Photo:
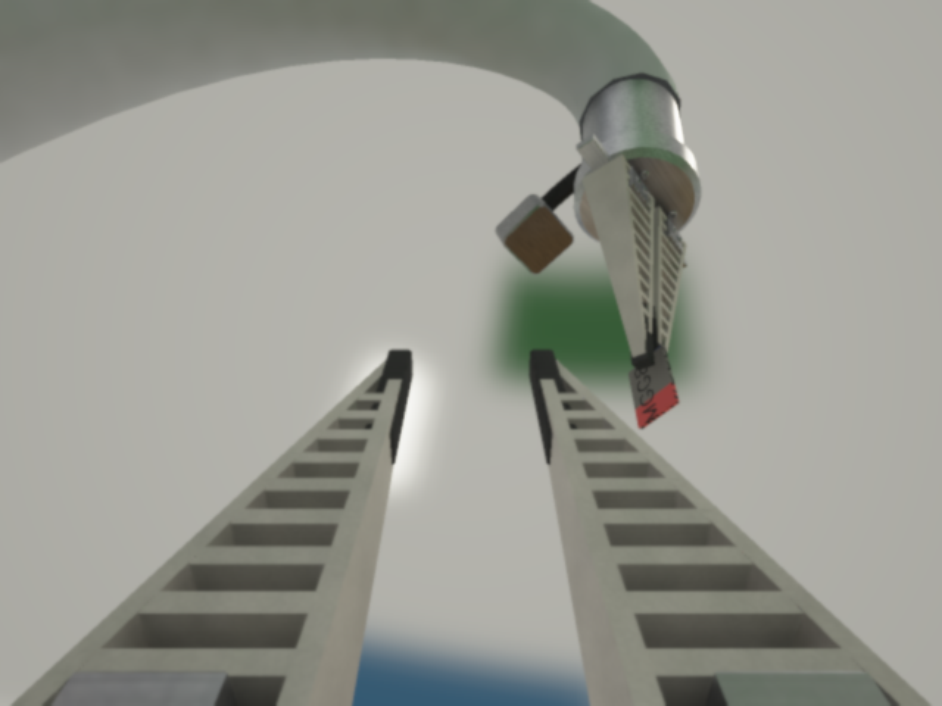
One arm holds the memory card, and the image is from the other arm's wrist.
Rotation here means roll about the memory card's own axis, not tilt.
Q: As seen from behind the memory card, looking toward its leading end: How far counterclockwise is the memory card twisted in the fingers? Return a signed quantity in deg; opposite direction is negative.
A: -22
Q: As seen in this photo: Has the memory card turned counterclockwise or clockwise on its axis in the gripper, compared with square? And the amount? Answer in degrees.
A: Counterclockwise, 22°
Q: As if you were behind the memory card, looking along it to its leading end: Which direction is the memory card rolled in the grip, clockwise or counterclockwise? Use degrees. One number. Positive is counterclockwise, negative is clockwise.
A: -22
